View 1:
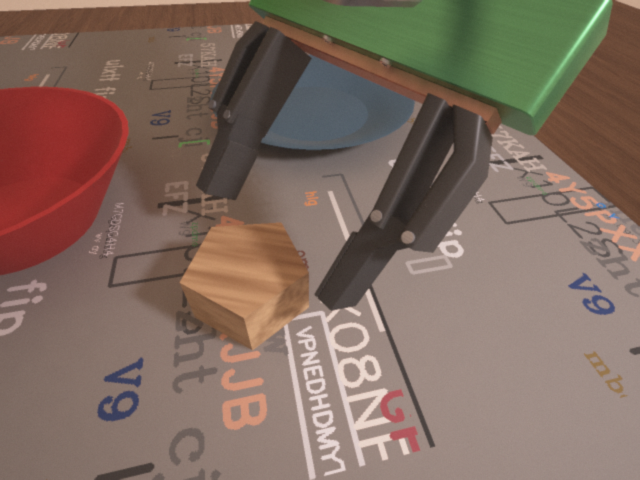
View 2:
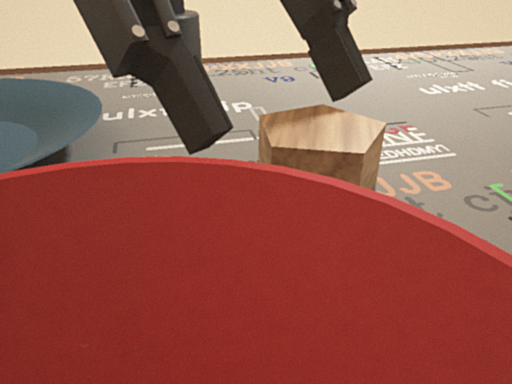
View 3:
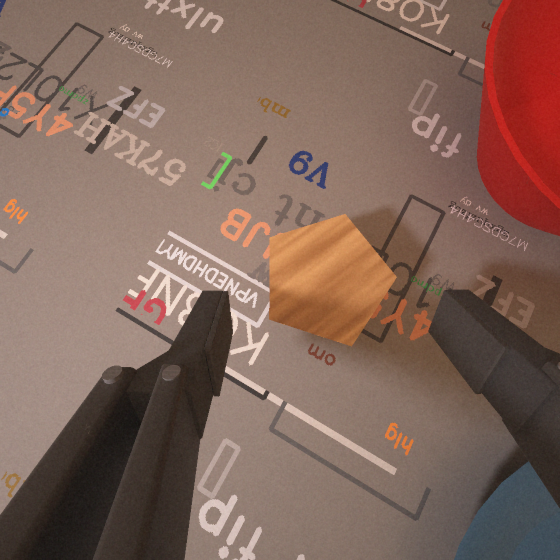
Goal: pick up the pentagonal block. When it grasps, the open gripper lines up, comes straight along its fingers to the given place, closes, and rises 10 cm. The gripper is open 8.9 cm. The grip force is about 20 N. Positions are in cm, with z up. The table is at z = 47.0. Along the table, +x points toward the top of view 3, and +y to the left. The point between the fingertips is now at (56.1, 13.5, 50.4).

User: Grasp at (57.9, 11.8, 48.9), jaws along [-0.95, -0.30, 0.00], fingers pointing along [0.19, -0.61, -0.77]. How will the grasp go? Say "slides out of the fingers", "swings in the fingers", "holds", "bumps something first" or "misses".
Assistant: holds
